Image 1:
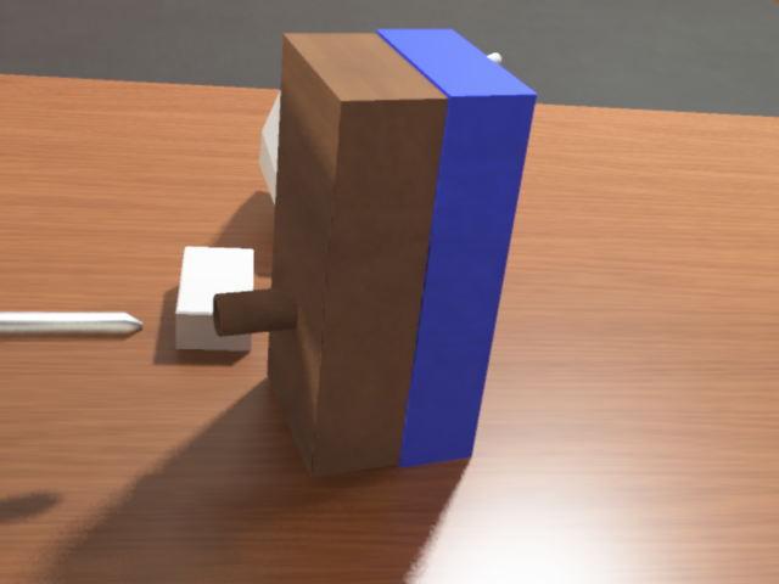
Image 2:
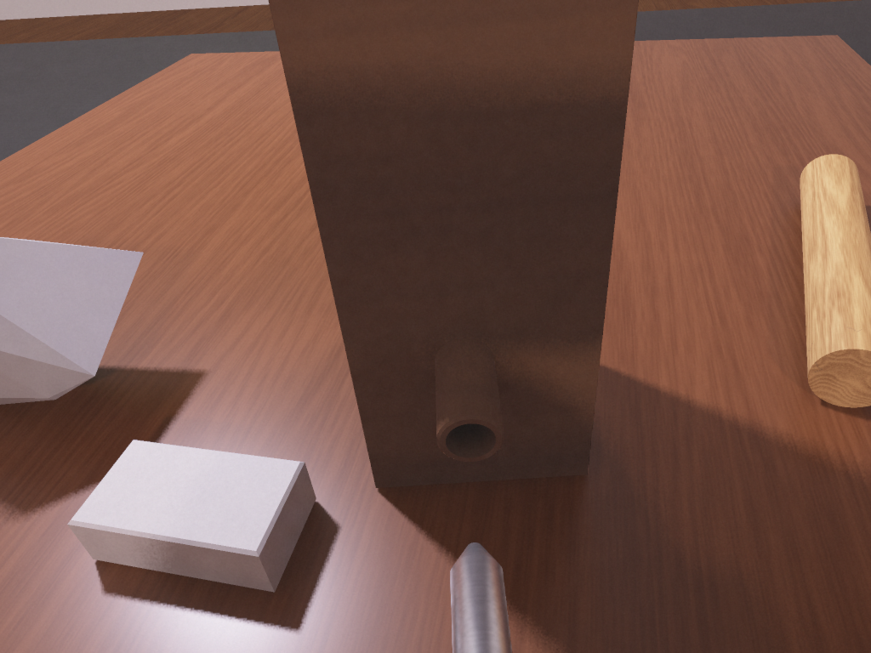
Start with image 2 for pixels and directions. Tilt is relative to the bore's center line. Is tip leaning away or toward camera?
away
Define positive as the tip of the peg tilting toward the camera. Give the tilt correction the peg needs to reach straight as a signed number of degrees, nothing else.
7
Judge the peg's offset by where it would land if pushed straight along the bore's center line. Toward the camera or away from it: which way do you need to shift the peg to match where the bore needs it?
Toward
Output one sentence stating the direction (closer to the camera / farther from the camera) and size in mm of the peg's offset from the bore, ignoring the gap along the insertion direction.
The peg is 1.5 mm farther from the camera.
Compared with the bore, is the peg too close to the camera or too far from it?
Too far
